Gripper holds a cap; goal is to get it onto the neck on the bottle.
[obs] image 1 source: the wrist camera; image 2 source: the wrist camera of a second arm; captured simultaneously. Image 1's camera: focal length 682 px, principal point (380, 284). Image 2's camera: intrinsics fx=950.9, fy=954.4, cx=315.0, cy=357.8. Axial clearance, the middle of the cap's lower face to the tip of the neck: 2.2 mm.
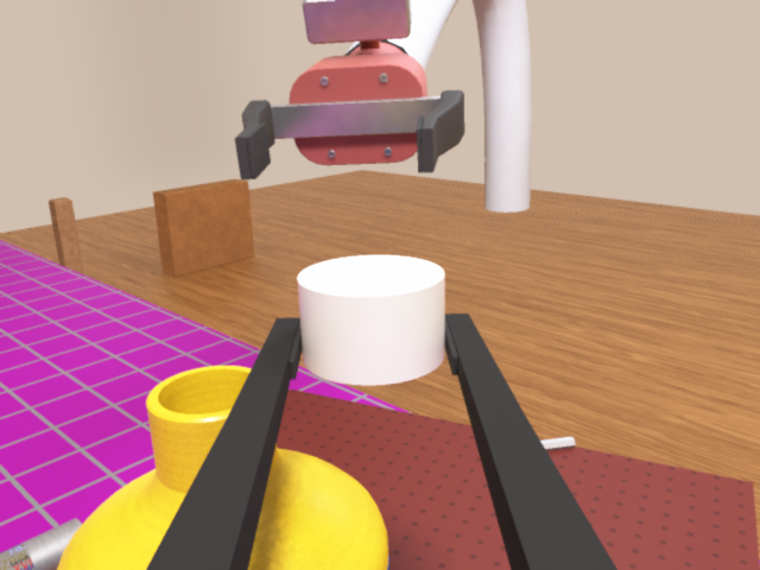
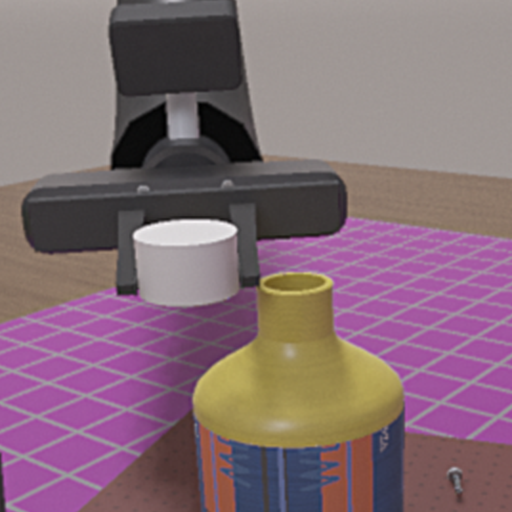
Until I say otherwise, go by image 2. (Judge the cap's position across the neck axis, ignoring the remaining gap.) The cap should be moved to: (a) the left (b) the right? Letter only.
b

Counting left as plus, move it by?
-34.0 mm

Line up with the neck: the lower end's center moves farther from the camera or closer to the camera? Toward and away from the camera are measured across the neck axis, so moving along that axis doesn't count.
farther

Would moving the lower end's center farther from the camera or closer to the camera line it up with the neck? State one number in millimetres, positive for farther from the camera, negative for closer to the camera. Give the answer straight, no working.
11.4
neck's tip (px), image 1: (209, 390)
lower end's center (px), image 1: (373, 355)
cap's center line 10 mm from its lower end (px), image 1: (372, 313)
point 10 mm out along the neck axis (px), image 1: (204, 345)
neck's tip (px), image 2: (294, 282)
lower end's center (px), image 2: (189, 291)
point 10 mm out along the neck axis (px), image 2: (293, 252)
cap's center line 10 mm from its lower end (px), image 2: (187, 260)
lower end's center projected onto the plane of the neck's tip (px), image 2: (190, 297)
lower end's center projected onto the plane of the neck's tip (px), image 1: (374, 365)

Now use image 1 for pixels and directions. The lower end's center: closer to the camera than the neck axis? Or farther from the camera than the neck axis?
farther

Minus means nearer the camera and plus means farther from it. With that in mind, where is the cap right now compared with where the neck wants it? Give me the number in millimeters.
+5.5 mm
